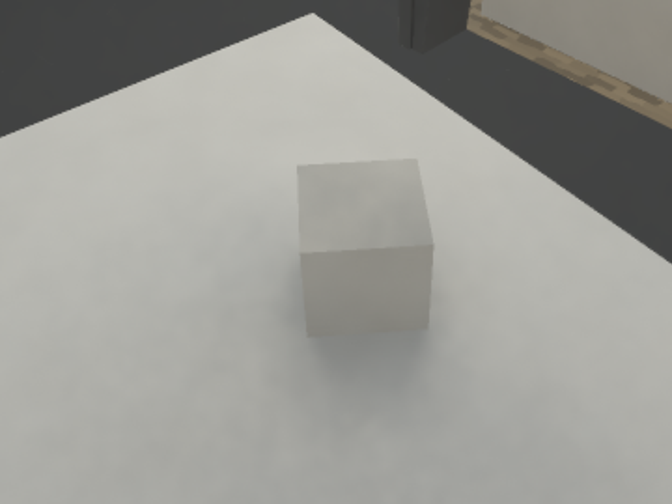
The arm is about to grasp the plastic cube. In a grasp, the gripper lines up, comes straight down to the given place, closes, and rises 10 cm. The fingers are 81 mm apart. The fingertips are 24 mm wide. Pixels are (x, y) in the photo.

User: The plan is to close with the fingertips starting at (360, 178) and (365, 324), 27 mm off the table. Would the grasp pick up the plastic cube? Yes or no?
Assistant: Yes
